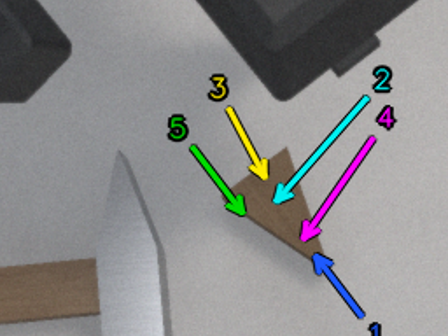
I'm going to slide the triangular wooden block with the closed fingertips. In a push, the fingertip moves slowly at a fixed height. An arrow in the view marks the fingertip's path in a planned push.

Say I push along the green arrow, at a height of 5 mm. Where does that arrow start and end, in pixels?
From [192, 147] to [242, 212]

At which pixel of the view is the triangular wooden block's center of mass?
[280, 207]

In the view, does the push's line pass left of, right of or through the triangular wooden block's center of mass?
Left of it

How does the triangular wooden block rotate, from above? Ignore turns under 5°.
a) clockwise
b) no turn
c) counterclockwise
c
